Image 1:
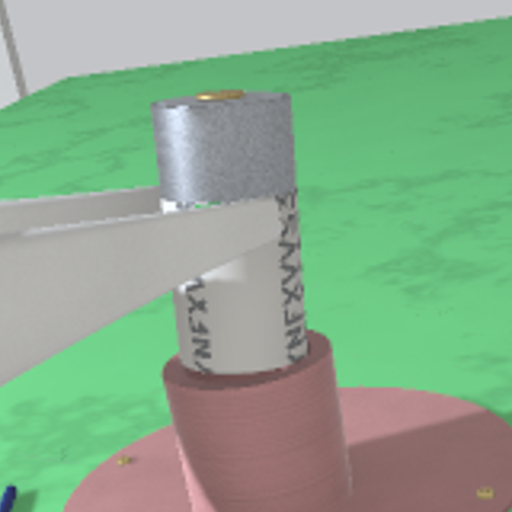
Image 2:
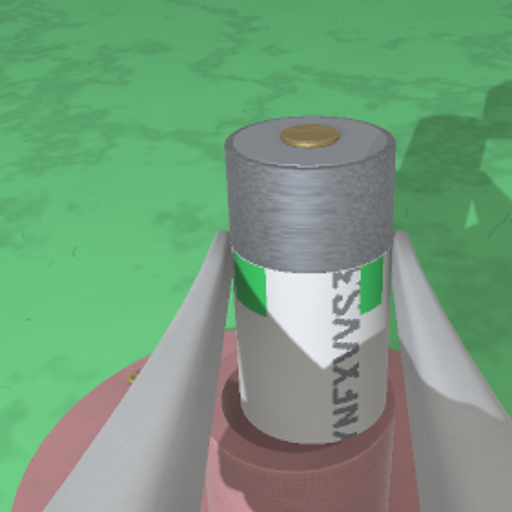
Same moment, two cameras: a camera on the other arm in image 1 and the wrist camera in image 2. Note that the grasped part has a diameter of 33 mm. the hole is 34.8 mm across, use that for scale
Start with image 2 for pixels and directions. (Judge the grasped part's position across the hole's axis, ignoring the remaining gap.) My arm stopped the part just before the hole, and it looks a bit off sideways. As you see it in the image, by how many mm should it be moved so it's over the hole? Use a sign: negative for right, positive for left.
+3.8 mm
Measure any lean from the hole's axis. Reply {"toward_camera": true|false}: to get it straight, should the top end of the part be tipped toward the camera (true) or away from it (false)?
{"toward_camera": true}
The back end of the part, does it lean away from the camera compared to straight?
Yes
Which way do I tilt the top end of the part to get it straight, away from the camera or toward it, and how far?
Toward the camera, 6 degrees
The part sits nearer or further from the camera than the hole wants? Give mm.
Nearer, 2.4 mm.
